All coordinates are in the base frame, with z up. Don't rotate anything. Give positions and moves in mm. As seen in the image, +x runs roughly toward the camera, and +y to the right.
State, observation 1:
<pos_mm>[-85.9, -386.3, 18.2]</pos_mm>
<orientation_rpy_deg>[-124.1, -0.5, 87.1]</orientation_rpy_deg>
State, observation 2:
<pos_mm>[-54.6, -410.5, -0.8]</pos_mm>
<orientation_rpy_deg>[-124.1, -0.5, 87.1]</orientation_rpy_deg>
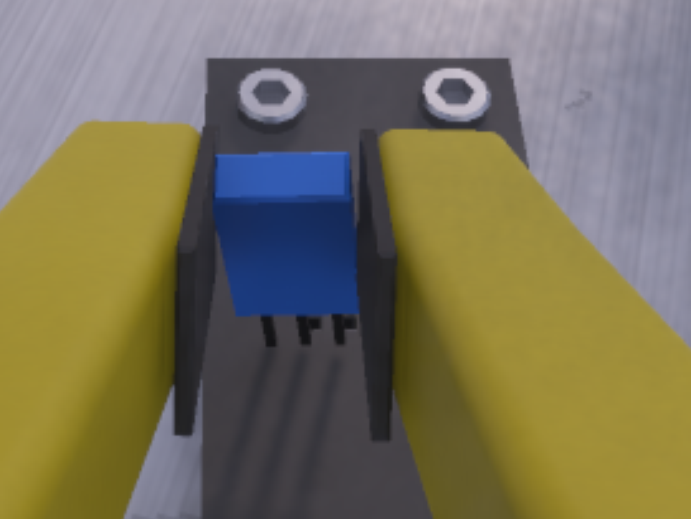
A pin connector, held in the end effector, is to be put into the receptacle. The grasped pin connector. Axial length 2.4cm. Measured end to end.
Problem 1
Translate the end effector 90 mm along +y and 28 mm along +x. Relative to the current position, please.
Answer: [28.0, 90.0, 0.0]
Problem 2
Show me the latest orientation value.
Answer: [-124.1, -0.5, 87.1]
